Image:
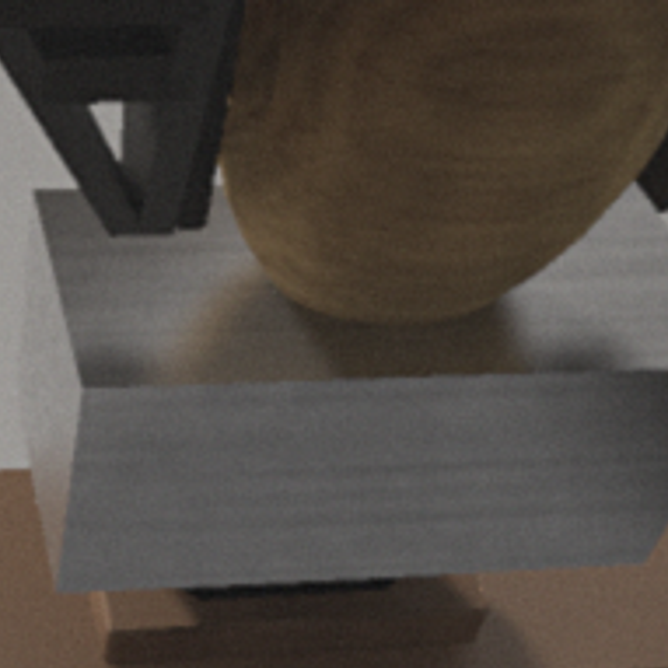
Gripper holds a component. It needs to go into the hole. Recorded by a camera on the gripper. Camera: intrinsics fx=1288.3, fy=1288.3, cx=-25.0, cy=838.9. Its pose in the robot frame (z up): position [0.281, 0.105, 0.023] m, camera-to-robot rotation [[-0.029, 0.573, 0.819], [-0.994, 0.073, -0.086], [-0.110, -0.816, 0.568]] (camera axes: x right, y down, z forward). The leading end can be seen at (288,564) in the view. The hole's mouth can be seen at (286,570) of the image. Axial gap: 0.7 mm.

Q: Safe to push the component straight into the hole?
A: Yes. It's lined up and straight, so slide it straight in.
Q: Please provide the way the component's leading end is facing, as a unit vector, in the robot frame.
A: [1.00, 0.01, 0.01]
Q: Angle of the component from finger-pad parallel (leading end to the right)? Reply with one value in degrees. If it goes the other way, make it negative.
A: -1
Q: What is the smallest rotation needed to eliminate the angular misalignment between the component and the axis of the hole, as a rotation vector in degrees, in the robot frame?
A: [0, 1, -1]
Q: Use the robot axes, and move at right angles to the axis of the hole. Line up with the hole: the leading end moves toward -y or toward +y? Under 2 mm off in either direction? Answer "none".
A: none
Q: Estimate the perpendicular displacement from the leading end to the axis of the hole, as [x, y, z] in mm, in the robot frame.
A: [0.0, 0.0, 0.0]
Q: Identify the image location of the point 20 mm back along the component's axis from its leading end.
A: (359,348)
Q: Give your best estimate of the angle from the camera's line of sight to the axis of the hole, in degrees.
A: 49
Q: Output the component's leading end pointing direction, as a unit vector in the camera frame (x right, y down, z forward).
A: [-0.04, 0.56, 0.82]
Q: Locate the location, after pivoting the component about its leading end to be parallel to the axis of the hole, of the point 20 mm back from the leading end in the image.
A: (355,346)
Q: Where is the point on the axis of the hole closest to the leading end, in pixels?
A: (288,564)
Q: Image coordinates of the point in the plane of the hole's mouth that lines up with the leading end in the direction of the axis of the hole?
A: (286,570)
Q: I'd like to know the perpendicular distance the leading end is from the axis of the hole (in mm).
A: 0
